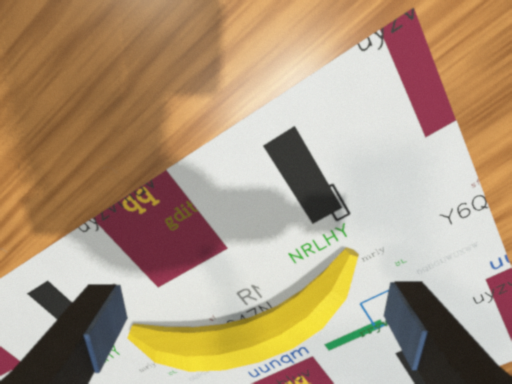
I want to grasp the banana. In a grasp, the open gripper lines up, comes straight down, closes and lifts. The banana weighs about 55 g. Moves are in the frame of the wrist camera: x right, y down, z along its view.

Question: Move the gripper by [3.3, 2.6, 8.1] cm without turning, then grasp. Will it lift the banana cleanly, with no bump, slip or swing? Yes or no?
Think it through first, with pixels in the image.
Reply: Open fingertips: [237, 294] and [381, 293]
Their height above the table: 0.7 cm
Way in: clear.
The fingers overlap it by 1.6 cm from their tips.
Width at the pads: 4.1 cm
Once gripped, the pads press on it about 5° from head-on.
Weight: about 55 g
Center of mass: [250, 329], 4.6 cm horizontally from the middle of where it's gripped
The pads can hold that.
Answer: Yes
